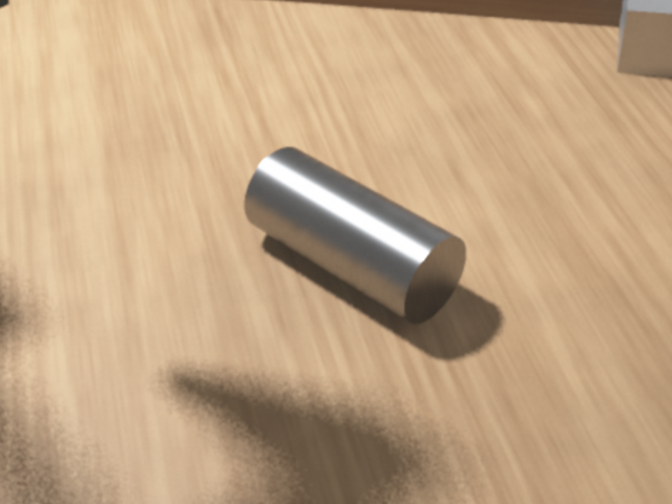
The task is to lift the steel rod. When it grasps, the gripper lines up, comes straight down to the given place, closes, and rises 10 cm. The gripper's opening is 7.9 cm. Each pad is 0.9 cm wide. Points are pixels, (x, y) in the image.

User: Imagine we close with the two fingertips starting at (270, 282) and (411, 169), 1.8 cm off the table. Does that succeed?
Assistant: Yes.
